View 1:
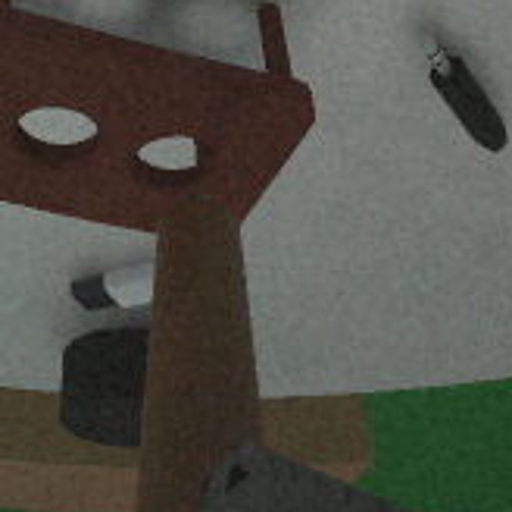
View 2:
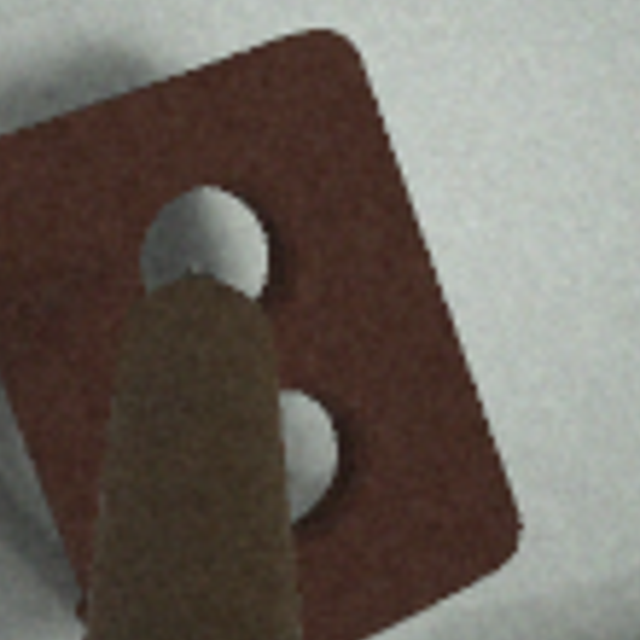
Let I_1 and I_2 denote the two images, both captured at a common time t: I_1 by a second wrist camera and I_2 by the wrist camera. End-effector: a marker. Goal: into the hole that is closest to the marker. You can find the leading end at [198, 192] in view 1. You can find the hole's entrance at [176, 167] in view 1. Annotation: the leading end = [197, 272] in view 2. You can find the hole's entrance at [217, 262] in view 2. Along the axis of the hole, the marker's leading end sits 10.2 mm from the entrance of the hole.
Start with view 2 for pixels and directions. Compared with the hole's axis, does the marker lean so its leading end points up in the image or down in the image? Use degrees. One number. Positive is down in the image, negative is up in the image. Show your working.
Leading end at [197, 272]
50 mm back along its center line: [194, 538]
If it were straight, that would be at [441, 303]
The difference has a component of 263.6 px down in the image
At about 13.46 px/mm, that's 263.6 / 13.46 = 19.6 mm
Its back end leans asin(19.6 / 50) = 23° that way, so its leading end points up in the image
Answer: -23

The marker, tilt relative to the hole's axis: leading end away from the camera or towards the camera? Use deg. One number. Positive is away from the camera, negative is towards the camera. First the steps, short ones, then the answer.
Leading end at [197, 272]
50 mm back along its center line: [194, 538]
If it were straight, that would be at [441, 303]
The difference has a component of 175.6 px towards the camera
At about 12.67 px/mm, that's 175.6 / 12.67 = 13.9 mm
Its back end leans asin(13.9 / 50) = 16° that way, so its leading end points away from the camera
Answer: 16

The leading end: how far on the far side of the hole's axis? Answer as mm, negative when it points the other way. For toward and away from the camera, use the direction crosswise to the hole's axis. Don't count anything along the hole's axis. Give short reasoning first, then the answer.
View 2: leading end at [197, 272], hole at [217, 262]
View 1: leading end at [198, 192], hole at [176, 167]
Let g be the gap along the axis, d the offset away from view 2's camera, and s the offset downward in view 2
s ≈ 1.3 mm
In view 2 it looks -1.9 mm out along the axis: 0.36 g + 0.93 d - 0.01 s = -1.9
In view 1 it looks 5.0 mm out along the axis: 0.79 g + 0.39 d - 0.48 s = 5.0
Solving: g = 10.0 mm, d = -5.9 mm
Answer: -5.9

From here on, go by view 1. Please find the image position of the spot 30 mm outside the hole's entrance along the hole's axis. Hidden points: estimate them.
[182, 295]

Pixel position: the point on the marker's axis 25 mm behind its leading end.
[199, 255]

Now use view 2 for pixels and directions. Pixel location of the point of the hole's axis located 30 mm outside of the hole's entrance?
[338, 276]

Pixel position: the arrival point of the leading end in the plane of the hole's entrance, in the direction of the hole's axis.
[163, 266]

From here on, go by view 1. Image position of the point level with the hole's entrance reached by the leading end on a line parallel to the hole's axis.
[195, 151]
